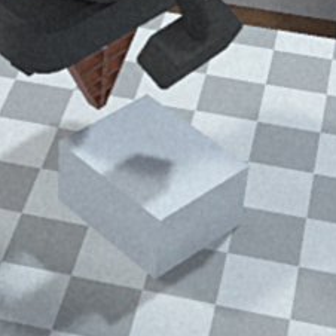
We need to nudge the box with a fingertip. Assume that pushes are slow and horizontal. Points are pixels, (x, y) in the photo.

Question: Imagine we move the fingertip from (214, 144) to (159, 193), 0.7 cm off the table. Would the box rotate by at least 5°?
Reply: No
